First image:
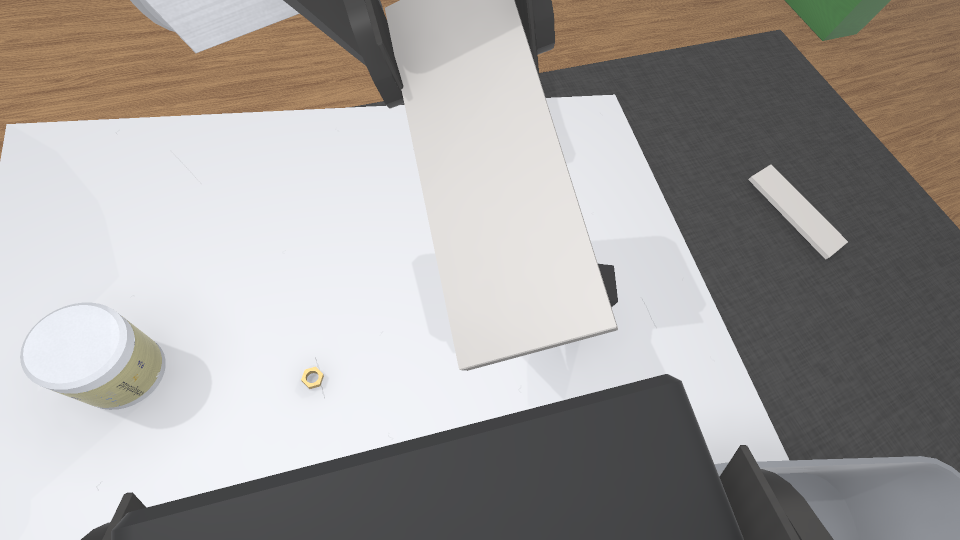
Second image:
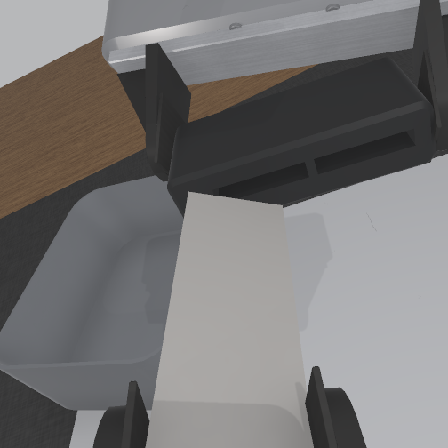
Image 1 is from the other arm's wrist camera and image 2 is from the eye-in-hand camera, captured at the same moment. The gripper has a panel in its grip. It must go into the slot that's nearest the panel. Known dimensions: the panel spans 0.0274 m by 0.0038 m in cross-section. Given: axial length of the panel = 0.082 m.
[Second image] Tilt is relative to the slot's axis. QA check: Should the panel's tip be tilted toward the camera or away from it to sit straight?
The tip should be tilted 2° toward the camera.
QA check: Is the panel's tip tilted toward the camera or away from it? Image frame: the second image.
The tip is tilted 2° away from the camera.
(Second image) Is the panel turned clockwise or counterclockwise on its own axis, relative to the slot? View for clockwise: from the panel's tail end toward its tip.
clockwise
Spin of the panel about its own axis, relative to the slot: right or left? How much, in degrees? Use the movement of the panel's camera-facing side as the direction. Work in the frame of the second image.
29° right
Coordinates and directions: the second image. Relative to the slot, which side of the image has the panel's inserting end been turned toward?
Right
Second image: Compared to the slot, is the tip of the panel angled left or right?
Right.
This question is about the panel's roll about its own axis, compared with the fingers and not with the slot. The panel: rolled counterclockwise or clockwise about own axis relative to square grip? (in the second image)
clockwise
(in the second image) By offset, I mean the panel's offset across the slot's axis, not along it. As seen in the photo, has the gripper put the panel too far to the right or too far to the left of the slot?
It has put it too far to the left.
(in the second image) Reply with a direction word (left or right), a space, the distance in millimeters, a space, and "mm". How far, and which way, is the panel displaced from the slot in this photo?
left 8.0 mm
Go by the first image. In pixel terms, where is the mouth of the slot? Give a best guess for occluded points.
[505, 418]
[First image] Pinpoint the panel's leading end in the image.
[537, 350]
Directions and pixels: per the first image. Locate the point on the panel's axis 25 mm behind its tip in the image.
[502, 217]
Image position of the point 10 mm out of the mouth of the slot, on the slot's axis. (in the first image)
[489, 358]
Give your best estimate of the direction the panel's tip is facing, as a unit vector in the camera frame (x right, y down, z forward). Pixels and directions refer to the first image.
[0.22, 0.93, -0.30]
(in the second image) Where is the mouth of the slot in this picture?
[260, 183]
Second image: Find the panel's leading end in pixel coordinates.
[235, 203]
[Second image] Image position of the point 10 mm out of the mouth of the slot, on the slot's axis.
[262, 203]
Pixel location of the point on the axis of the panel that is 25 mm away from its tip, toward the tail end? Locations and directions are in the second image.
[234, 264]
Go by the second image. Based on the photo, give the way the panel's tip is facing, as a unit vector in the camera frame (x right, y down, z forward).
[-0.02, -0.60, 0.80]
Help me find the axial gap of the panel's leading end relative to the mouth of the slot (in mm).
9.1
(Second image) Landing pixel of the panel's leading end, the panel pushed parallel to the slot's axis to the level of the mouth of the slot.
[234, 184]
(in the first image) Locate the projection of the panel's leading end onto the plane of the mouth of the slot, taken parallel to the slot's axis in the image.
[553, 404]
